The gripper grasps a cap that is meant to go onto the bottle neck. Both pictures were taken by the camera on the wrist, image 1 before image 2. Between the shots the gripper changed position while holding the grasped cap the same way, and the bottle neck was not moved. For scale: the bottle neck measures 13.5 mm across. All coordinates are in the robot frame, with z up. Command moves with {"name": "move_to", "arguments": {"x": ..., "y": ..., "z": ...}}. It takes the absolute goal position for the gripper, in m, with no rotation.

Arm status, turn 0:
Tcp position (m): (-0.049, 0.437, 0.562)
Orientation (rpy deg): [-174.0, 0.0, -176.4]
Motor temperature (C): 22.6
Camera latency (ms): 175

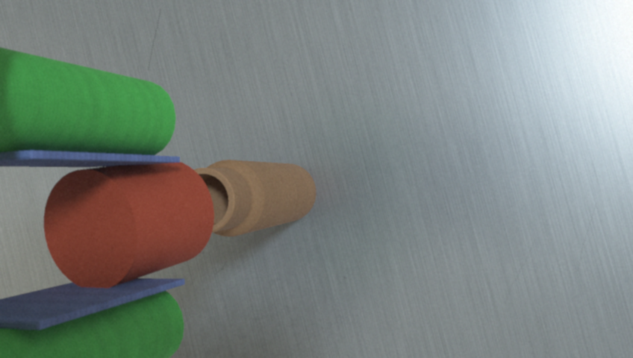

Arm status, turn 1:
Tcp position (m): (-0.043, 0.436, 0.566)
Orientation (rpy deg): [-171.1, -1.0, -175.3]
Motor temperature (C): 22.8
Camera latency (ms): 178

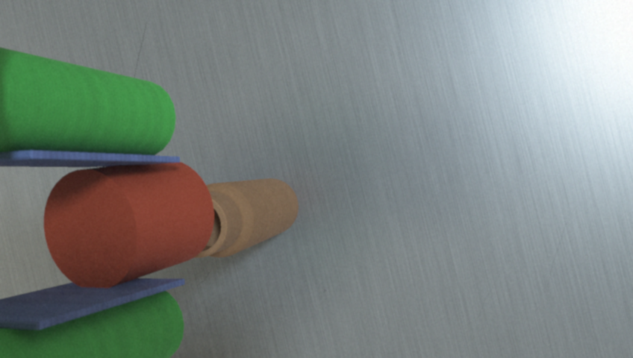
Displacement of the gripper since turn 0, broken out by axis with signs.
(0.006, -0.001, 0.004)
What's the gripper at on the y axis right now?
0.436
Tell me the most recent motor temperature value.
22.8 C
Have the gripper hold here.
{"name": "move_to", "arguments": {"x": -0.043, "y": 0.436, "z": 0.566}}
